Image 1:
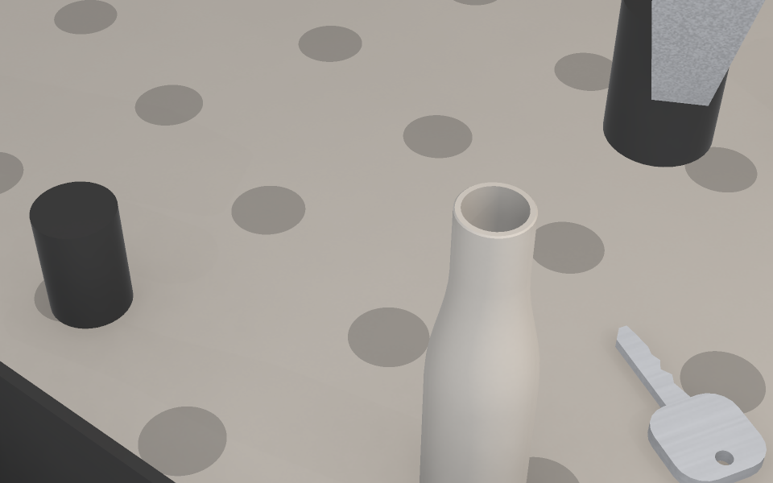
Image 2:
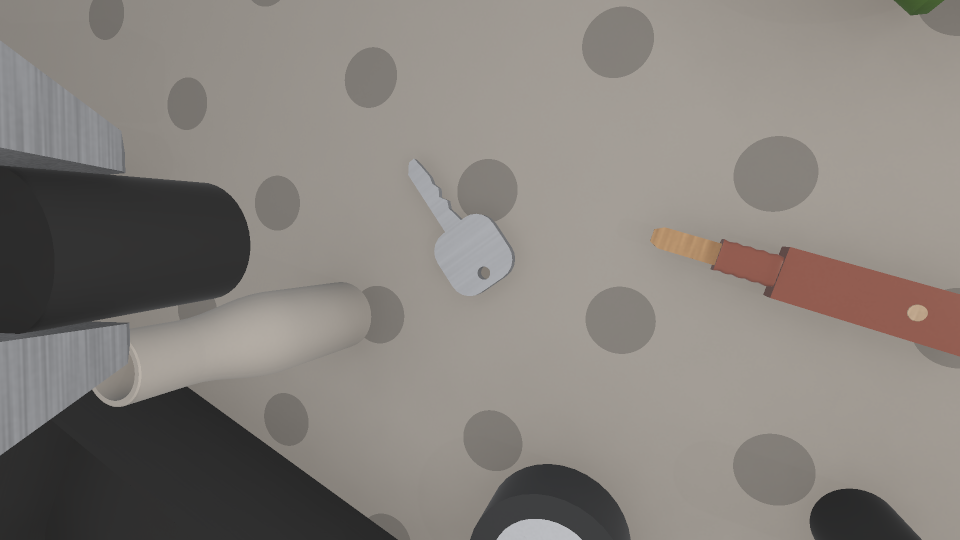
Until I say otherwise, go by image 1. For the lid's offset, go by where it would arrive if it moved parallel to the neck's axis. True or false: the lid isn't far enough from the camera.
False
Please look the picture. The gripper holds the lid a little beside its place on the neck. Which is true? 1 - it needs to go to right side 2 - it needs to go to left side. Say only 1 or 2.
2
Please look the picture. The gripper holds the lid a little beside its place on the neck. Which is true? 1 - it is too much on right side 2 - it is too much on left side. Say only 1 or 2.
1
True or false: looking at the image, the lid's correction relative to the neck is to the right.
False
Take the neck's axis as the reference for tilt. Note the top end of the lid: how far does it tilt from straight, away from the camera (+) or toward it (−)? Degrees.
-2°
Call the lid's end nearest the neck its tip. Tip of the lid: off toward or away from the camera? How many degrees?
Away, 2°
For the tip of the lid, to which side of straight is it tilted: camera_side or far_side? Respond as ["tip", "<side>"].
["tip", "far_side"]
